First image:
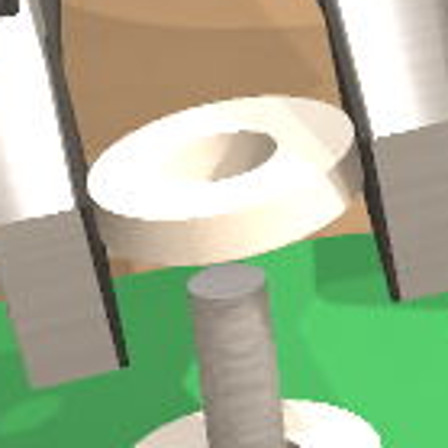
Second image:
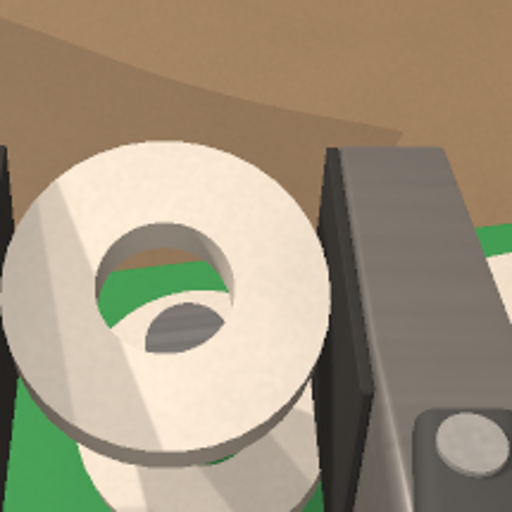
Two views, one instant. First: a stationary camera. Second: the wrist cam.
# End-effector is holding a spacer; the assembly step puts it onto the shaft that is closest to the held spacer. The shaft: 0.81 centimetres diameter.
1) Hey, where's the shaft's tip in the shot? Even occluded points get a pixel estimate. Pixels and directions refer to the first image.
(227, 281)

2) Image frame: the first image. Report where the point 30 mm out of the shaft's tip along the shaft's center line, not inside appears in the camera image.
(193, 12)

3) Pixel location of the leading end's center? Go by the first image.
(231, 204)

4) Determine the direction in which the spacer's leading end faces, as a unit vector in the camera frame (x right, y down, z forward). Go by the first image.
[0.15, 0.91, 0.39]

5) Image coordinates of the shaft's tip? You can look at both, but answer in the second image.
(188, 343)

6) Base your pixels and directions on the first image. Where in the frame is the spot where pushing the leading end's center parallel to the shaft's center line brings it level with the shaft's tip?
(241, 279)

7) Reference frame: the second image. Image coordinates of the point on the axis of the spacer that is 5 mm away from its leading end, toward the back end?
(164, 288)

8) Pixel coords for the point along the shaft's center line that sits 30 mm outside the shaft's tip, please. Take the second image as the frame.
(158, 203)

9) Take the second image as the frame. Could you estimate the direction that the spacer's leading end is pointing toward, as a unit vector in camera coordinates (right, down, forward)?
[0.03, 0.50, 0.87]

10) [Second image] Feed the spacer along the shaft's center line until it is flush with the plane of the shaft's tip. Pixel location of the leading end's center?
(172, 343)

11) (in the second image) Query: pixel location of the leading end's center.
(164, 309)

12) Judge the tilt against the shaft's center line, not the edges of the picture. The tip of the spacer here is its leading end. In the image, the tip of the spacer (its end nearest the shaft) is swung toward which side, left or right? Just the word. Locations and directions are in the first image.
right

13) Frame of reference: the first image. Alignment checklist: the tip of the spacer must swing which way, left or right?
left

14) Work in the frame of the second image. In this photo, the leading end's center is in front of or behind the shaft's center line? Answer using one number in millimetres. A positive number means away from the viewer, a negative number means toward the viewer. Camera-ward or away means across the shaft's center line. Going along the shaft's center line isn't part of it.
0
